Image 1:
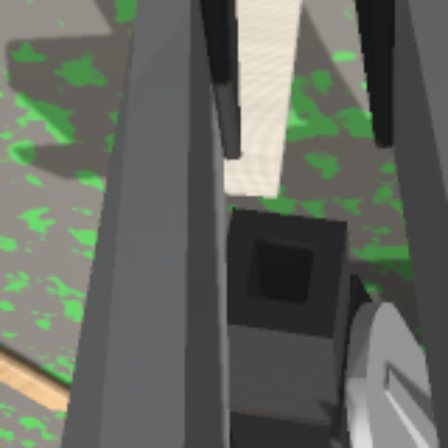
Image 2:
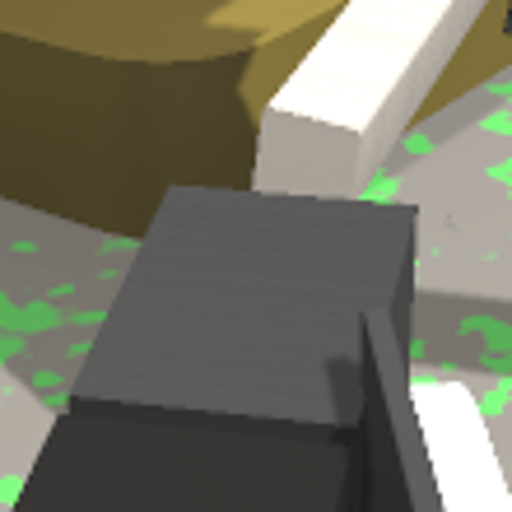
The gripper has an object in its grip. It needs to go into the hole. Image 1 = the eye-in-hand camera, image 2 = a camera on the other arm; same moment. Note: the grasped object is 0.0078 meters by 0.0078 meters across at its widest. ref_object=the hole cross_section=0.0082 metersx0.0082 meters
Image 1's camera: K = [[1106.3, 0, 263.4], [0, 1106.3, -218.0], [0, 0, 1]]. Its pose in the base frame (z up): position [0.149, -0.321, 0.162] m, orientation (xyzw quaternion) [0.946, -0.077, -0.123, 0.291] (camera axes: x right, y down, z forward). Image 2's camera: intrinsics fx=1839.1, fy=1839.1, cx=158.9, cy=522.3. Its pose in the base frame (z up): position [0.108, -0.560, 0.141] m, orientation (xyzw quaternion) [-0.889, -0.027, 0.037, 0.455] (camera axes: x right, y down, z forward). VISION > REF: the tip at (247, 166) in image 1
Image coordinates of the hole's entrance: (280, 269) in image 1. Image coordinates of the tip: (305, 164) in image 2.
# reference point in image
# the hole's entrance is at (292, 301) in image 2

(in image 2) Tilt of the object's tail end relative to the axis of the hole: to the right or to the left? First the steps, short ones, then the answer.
Tip at (305, 164)
30 mm back along its center line: (408, 21)
If it were straight, that would be at (366, 4)
The difference has a component of 45.4 px to the right
At about 11.38 px/mm, that's 45.4 / 11.38 = 4.0 mm
Its tail end leans asin(4.0 / 30) = 8° that way, so its tip points to the left
Answer: right

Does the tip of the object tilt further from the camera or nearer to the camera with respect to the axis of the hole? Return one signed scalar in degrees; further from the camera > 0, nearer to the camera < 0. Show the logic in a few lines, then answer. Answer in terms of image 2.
Tip at (305, 164)
30 mm back along its center line: (408, 21)
If it were straight, that would be at (366, 4)
The difference has a component of 0.5 px further from the camera
At about 10.81 px/mm, that's 0.5 / 10.81 = 0.0 mm
Its tail end leans asin(0.0 / 30) = 0° that way
Answer: 0

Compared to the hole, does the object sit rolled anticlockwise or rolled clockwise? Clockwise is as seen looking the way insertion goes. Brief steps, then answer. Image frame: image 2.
Across its tip, its midline runs from (257, 152) to (354, 177)
Matched to the hole, that would run from (256, 157) to (355, 171)
So it's rolled about 7° anticlockwise
Answer: anticlockwise

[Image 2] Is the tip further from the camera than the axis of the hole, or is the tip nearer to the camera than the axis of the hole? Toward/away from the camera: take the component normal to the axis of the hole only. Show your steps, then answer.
Image 2: tip at (305, 164), hole at (292, 301)
Image 1: tip at (247, 166), hole at (280, 269)
Let g be the gap along the axis, d the offset away from image 2's camera, and s the offset to the right in image 2
s ≈ -2.4 mm
In image 2 it looks 10.1 mm out along the axis: 0.55 g - 0.83 d - 0.01 s = 10.1
In image 1 it looks 11.9 mm out along the axis: 0.48 g + 0.88 d + 0.02 s = 11.9
Solving: g = 21.3 mm, d = 2.0 mm
Answer: further

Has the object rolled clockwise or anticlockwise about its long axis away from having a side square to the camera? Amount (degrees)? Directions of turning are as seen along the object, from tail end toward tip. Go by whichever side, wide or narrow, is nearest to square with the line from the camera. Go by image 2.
clockwise, 24 degrees
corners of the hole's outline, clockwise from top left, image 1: (255, 237), (315, 244), (306, 304), (244, 295)
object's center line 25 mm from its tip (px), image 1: (260, 29)
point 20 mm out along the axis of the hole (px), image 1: (270, 184)
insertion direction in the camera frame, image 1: [0.07, 0.79, 0.61]
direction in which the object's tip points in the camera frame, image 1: [-0.06, 0.80, 0.60]
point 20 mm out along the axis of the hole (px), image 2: (341, 160)
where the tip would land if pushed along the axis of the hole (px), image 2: (248, 313)
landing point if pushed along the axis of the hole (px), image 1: (260, 258)

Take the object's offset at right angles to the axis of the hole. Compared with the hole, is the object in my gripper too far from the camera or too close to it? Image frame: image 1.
It's too far from the camera.

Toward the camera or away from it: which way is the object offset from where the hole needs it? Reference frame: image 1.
Away
